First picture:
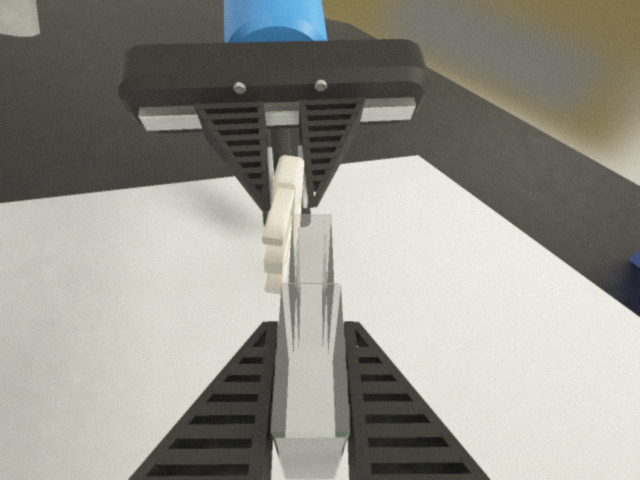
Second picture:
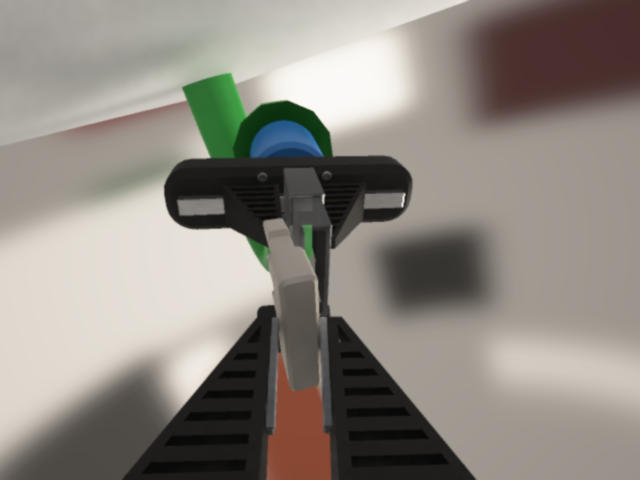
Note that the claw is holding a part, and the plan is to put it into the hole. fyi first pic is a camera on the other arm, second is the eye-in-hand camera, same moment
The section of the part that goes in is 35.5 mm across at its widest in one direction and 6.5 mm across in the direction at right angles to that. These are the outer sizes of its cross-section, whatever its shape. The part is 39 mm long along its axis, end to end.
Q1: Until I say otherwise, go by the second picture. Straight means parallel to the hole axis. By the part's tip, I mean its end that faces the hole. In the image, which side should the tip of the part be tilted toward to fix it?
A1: Right
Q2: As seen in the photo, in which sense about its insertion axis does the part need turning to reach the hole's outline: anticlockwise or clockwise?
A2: clockwise
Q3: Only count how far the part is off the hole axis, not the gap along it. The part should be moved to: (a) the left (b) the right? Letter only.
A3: b
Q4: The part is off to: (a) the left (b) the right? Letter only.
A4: a
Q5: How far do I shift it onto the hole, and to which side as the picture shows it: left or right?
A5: 12 mm to the right
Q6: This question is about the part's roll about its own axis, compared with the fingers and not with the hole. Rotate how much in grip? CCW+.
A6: -3.7°
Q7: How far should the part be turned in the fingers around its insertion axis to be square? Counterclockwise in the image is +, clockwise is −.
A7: -3.7°
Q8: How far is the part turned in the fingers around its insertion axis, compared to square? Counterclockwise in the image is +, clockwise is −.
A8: 3.7°
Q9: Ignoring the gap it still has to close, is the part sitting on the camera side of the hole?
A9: Yes
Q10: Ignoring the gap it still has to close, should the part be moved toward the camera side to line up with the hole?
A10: No
